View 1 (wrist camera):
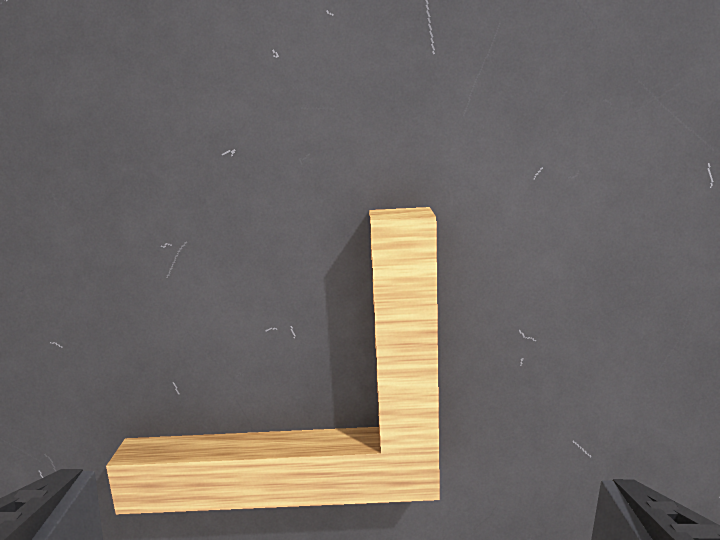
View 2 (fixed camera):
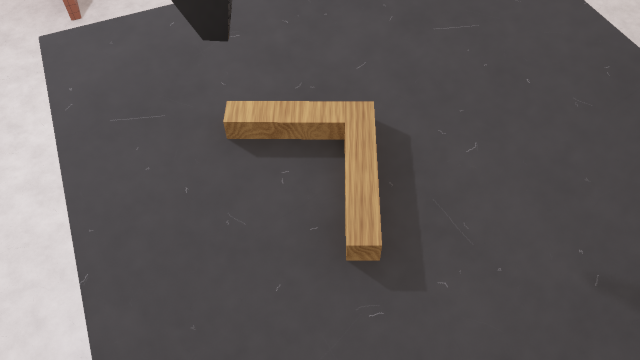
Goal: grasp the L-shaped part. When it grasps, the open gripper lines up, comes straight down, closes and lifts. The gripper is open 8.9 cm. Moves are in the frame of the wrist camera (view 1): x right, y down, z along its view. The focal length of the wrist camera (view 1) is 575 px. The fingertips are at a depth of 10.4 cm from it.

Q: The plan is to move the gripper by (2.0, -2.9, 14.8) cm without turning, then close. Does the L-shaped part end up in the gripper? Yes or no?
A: Yes

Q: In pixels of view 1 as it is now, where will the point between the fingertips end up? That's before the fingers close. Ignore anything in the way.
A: (401, 304)

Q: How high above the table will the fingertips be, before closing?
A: 0.5 cm

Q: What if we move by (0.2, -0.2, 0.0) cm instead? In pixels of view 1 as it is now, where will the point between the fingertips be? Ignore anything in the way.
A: (359, 500)

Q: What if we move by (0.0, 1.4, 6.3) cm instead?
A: (352, 468)
